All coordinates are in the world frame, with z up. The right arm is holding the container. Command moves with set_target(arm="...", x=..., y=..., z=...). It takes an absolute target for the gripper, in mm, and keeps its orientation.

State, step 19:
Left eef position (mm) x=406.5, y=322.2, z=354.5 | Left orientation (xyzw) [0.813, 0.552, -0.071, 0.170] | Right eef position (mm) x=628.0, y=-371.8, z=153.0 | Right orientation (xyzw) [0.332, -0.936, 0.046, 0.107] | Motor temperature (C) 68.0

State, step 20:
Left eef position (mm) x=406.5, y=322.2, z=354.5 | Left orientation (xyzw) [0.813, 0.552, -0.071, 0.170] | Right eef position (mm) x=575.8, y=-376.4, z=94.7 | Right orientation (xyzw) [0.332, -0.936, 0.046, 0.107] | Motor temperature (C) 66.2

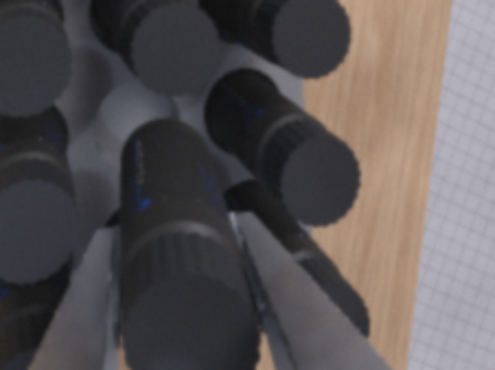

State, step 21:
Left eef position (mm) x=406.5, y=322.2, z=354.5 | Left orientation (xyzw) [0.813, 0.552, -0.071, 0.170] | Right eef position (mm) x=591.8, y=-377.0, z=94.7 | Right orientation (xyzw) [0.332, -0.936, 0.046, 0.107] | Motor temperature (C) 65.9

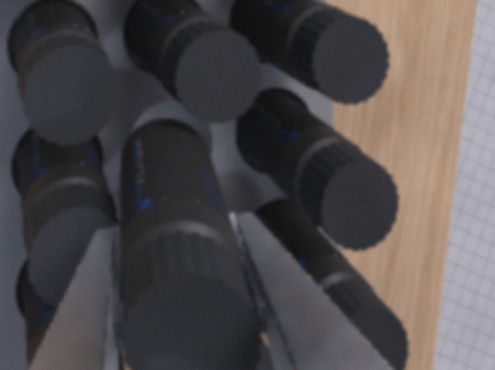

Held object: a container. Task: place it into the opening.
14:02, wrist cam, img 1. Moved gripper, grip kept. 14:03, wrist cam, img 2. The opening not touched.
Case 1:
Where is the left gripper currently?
x=406.5, y=322.2, z=354.5
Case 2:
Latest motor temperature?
65.9 C
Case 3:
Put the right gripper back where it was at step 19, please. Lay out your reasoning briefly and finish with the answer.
Now at x=591.8, y=-377.0, z=94.7
Move by x=36.2, y=5.2, z=58.3
x: 591.8 + 36.2 = 628.0
y: -377.0 + 5.2 = -371.8
z: 94.7 + 58.3 = 153.0
Answer: set_target(arm="right", x=628.0, y=-371.8, z=153.0)
